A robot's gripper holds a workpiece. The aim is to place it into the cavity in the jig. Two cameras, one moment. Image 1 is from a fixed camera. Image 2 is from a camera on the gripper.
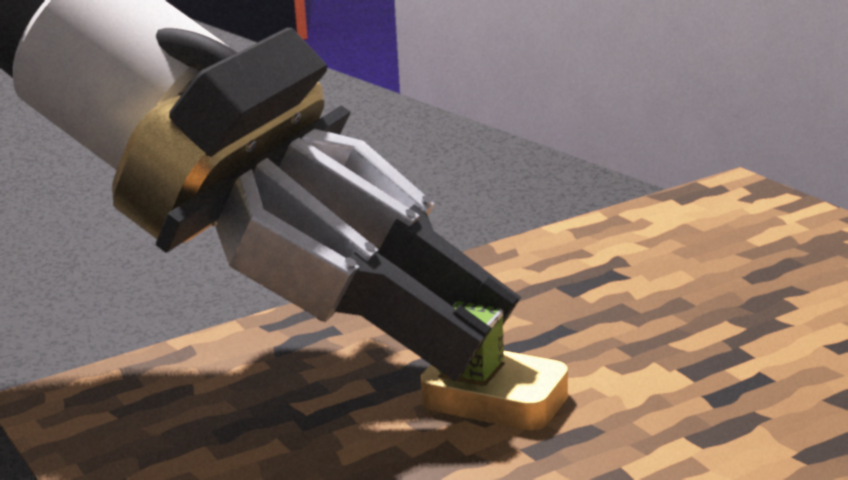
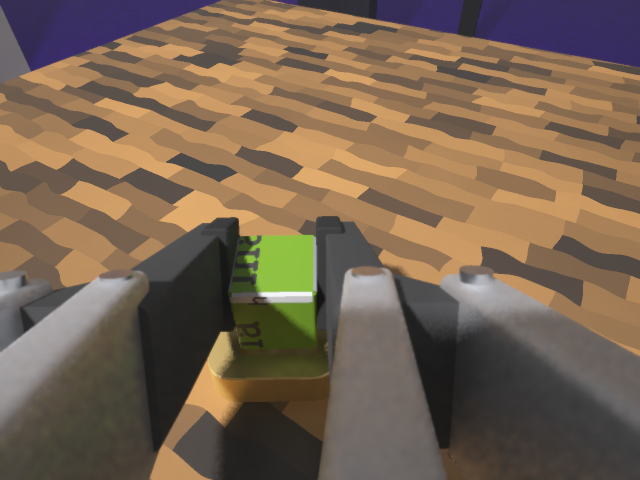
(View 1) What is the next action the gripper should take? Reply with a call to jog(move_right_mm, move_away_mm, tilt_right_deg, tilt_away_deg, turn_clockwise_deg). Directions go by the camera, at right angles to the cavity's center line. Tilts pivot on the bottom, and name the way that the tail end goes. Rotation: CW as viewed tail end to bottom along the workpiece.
jog(0.0, 0.1, 0, 0, 0)
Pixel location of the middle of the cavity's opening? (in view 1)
[471, 369]
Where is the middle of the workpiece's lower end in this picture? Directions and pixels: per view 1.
[471, 366]
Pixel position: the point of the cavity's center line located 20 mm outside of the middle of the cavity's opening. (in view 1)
[469, 324]
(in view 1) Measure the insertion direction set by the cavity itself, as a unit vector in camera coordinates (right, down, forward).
[0.05, 0.91, 0.40]
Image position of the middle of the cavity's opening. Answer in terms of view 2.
[281, 321]
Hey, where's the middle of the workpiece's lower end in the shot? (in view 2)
[281, 318]
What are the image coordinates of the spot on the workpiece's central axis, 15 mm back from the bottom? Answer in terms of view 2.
[277, 282]
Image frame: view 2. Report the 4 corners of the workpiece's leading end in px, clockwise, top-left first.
[250, 292], [314, 291], [315, 347], [243, 348]
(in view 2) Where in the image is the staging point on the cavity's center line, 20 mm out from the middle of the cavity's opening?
[275, 273]
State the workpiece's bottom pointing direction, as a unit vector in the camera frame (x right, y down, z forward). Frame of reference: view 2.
[0.01, 0.72, 0.69]
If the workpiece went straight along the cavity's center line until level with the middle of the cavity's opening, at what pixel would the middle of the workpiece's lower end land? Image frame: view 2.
[281, 321]
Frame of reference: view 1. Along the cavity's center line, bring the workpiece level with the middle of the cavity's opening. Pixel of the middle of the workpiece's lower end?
[471, 369]
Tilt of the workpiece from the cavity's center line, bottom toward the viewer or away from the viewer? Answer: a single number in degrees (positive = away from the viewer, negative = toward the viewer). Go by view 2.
0
